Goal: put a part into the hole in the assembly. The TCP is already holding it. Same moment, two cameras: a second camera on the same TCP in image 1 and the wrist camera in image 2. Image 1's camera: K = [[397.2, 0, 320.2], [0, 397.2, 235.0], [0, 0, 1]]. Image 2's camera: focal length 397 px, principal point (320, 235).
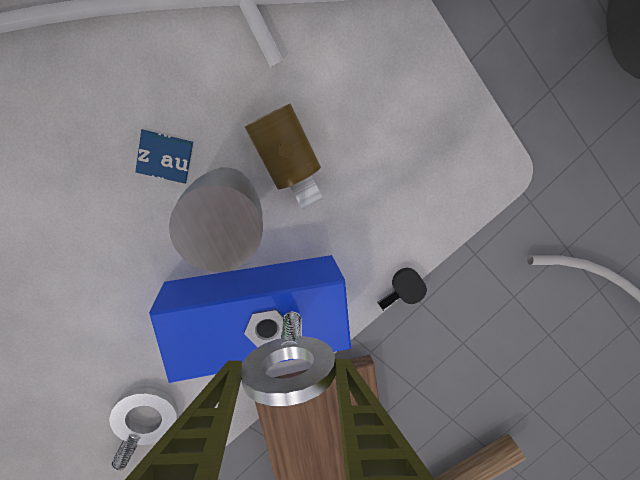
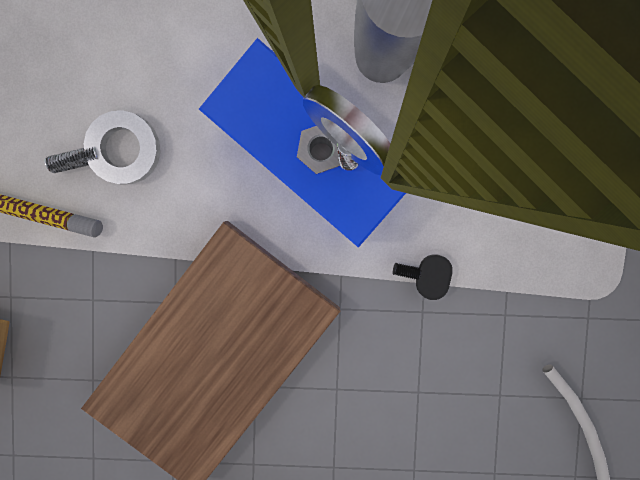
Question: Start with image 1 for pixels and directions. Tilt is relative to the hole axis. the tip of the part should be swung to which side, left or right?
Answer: left
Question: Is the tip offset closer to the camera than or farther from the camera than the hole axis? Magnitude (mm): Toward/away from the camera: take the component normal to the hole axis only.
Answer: 3.6 mm closer
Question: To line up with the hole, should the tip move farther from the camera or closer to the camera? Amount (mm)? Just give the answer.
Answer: 3.6 mm farther
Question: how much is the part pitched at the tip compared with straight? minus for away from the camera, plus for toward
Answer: -2°
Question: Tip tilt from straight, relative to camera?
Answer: 2° away from the camera.
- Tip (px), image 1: (292, 319)
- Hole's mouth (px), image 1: (267, 329)
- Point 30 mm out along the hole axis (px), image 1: (270, 375)
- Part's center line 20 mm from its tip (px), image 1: (290, 345)
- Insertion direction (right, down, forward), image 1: [-0.16, -0.31, 0.94]
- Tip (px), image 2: (349, 160)
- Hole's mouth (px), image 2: (321, 148)
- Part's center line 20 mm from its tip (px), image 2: (349, 145)
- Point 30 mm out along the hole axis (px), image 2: (320, 132)
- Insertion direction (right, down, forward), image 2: [0.01, -0.07, 1.00]
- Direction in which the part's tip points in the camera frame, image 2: [0.07, 0.05, 1.00]
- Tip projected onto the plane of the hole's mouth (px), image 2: (349, 160)
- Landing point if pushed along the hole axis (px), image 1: (292, 318)
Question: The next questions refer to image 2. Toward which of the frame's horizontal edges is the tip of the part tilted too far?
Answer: Toward the bottom edge
